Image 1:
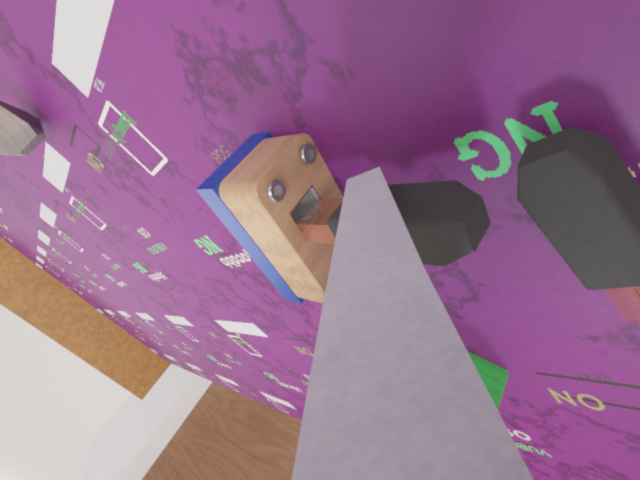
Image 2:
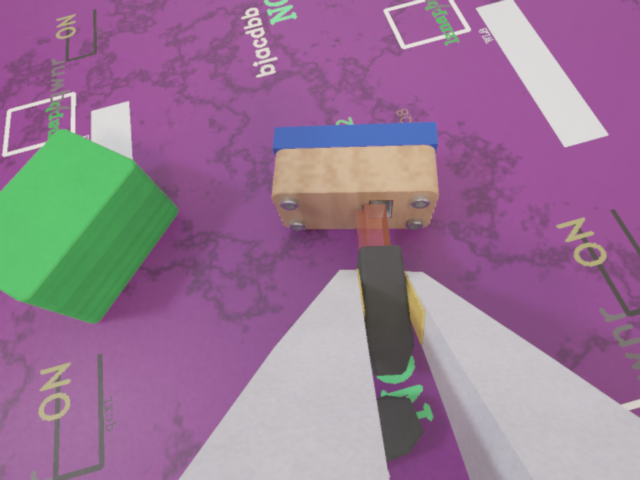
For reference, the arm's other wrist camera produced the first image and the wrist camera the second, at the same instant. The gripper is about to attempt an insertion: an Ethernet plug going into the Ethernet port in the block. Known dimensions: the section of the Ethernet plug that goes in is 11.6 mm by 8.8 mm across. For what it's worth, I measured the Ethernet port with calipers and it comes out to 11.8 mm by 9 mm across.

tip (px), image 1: (313, 220)
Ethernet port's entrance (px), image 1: (307, 208)
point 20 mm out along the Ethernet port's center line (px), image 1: (362, 210)
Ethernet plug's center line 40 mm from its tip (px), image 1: (435, 222)
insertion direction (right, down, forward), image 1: [-0.75, -0.07, 0.66]
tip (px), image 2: (373, 213)
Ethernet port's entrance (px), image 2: (380, 209)
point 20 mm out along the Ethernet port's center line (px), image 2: (381, 266)
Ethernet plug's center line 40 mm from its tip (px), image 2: (386, 337)
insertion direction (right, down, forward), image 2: [0.03, -0.92, 0.40]
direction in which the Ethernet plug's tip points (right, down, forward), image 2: [-0.04, -0.90, 0.44]
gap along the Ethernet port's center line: 2.4 mm
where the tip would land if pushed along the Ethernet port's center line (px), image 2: (373, 206)
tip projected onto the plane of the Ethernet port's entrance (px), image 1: (307, 219)
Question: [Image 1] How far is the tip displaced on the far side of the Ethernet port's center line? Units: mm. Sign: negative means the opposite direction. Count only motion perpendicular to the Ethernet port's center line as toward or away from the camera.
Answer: 0.2
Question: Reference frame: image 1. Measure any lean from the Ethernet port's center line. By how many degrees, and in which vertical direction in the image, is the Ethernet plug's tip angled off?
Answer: 2° down
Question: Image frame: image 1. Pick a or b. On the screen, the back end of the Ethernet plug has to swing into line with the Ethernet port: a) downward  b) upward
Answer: a
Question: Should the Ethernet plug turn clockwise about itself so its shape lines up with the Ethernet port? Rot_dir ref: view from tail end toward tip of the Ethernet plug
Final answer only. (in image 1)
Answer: no
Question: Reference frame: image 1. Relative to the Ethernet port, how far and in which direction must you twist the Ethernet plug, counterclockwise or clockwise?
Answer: Twist it 4° counterclockwise.
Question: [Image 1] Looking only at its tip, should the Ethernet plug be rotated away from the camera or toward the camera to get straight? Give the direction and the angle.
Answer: Toward the camera, 5°
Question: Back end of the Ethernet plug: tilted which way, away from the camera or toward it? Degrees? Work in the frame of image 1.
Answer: Toward the camera, 5°
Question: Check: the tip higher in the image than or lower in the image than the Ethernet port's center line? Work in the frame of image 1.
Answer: lower
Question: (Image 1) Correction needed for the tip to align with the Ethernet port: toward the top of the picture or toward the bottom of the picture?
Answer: up
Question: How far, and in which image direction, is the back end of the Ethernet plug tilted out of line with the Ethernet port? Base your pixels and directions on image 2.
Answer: 5° to the right
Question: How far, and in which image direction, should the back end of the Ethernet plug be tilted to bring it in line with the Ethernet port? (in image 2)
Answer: 5° to the left
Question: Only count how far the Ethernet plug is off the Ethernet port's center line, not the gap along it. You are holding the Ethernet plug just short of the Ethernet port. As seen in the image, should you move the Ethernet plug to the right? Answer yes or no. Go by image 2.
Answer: Yes
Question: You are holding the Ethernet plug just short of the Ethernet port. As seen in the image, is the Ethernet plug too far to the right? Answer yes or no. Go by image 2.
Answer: No
